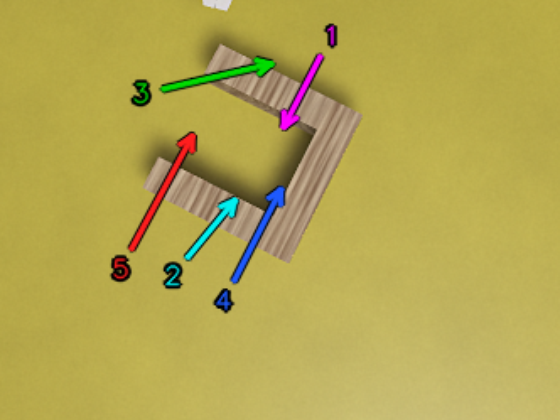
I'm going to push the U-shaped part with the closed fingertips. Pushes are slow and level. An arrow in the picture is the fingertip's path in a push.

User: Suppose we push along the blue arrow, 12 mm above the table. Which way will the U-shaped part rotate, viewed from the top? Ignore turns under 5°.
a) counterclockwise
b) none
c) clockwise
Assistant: a
